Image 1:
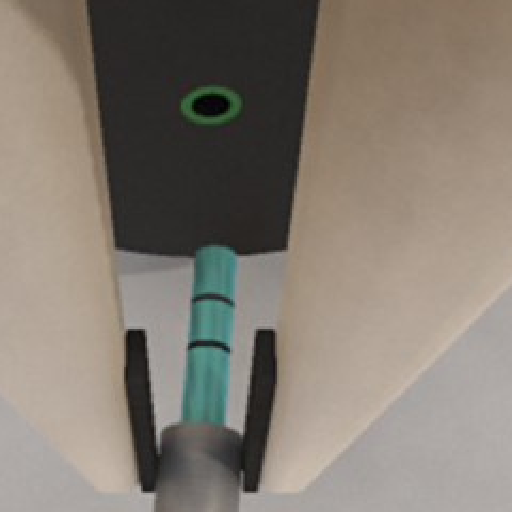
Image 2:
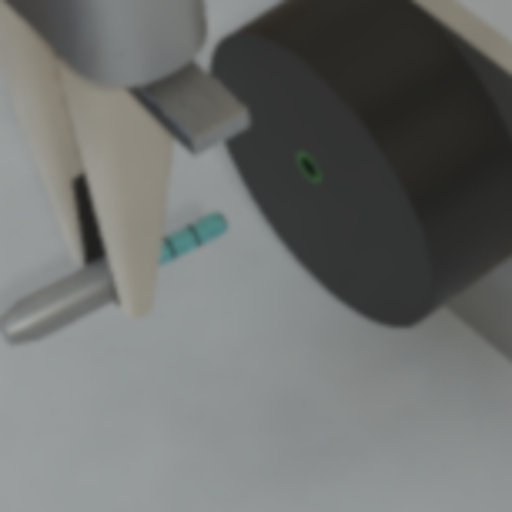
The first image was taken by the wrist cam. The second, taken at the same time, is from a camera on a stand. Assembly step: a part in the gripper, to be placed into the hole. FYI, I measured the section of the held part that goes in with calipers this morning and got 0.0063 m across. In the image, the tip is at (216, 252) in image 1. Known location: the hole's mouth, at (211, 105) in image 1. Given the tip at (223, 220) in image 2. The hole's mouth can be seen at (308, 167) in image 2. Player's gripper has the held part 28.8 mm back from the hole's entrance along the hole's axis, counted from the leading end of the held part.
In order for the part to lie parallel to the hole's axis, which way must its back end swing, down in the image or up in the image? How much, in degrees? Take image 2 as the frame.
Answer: 6° down
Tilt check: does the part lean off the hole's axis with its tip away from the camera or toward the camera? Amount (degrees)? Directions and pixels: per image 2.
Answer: 4° toward
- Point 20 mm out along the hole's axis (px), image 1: (219, 204)
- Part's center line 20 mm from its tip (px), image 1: (207, 371)
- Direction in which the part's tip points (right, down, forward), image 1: [0.08, -0.95, 0.31]
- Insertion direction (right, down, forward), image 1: [-0.06, -0.95, 0.30]
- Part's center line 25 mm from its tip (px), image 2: (141, 262)
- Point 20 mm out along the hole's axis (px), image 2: (251, 205)
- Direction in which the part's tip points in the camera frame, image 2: [0.83, -0.44, 0.34]
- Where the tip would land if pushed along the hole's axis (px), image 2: (306, 164)
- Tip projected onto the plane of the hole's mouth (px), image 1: (205, 105)
